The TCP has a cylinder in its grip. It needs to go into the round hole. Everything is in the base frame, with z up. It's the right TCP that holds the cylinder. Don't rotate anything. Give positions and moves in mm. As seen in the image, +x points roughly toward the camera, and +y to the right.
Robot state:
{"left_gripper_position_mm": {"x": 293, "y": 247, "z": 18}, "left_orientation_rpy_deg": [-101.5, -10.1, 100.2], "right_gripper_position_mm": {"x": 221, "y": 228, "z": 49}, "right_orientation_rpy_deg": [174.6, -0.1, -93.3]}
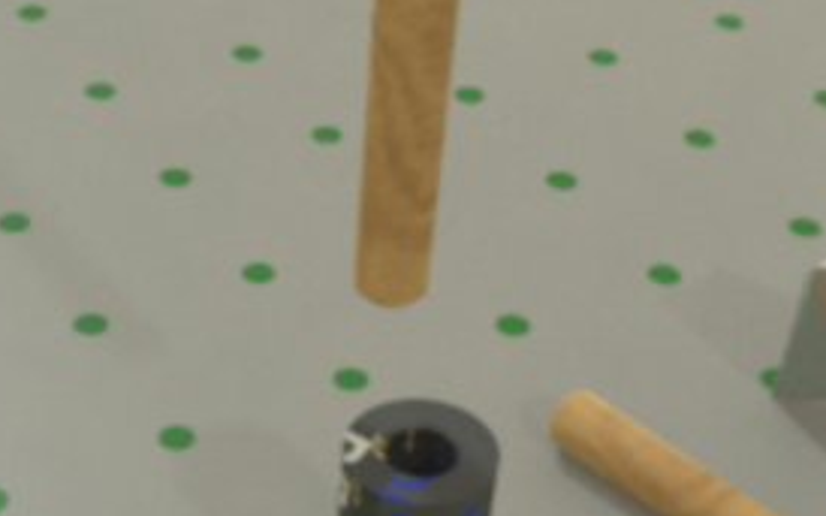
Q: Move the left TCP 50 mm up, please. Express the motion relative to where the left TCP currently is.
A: {"x": 0, "y": 0, "z": 50}
